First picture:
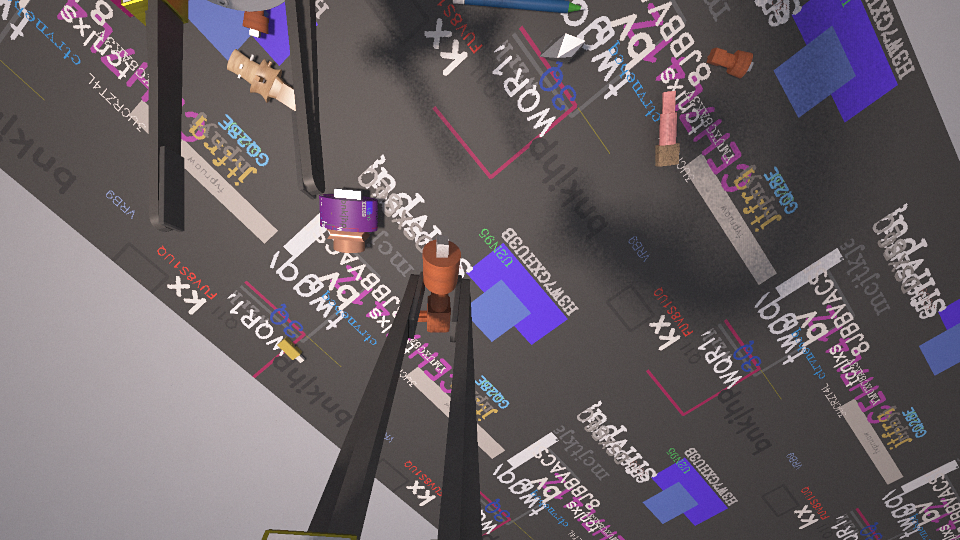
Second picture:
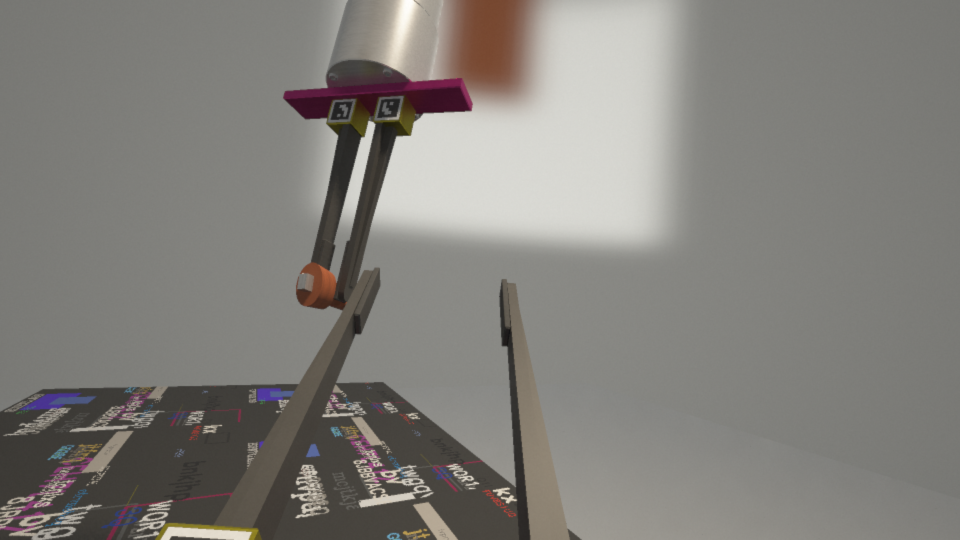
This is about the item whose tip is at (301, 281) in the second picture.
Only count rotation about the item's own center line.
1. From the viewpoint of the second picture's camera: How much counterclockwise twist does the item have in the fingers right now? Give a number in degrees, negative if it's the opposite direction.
7
